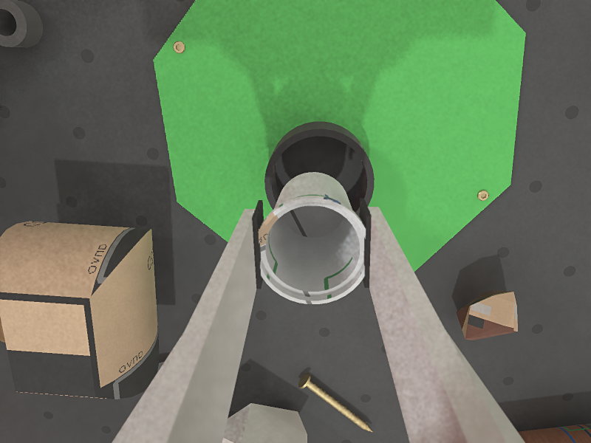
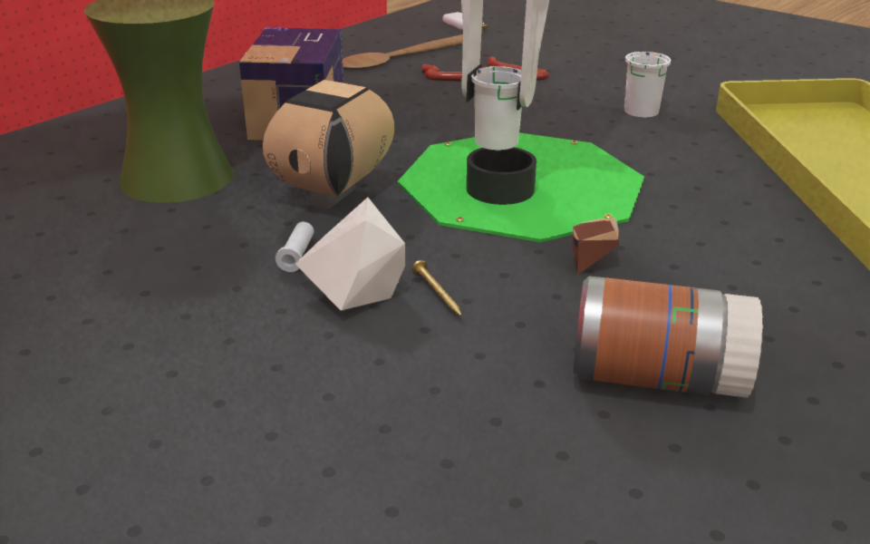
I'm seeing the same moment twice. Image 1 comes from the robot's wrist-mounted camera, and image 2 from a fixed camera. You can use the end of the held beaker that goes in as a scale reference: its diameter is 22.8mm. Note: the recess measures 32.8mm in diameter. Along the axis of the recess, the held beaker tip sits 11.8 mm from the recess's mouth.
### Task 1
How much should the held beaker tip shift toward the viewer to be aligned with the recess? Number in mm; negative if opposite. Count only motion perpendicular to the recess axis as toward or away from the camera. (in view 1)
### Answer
4.1
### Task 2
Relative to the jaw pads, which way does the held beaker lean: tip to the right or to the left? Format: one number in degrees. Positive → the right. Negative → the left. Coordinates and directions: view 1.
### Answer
1
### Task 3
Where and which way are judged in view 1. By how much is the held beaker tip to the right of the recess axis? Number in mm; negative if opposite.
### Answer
-1.9
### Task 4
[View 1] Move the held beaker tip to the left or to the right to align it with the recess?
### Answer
Right
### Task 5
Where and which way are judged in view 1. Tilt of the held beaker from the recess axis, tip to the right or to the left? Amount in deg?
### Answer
0°
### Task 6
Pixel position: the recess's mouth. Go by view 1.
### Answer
(319, 184)
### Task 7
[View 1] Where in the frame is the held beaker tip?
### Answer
(313, 206)
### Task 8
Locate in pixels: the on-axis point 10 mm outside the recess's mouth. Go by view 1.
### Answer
(319, 192)
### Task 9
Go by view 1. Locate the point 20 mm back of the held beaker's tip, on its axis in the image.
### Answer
(312, 229)
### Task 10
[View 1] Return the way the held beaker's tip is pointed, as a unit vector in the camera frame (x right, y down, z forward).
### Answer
[0.04, -0.34, 0.94]
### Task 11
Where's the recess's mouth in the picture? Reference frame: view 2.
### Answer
(501, 159)
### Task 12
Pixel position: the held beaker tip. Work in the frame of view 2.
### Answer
(496, 141)
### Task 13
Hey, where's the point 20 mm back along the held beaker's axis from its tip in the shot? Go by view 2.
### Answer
(498, 105)
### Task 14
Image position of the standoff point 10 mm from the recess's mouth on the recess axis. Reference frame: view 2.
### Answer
(502, 142)
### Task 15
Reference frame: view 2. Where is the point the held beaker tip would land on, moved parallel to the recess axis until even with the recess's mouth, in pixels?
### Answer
(495, 161)
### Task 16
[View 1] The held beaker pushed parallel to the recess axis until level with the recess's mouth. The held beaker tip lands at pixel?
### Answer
(313, 195)
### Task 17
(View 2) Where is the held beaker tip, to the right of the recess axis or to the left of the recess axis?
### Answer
Left
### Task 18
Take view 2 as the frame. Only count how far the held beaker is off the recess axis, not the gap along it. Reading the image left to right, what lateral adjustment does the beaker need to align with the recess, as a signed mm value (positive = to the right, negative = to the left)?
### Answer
+3.1 mm
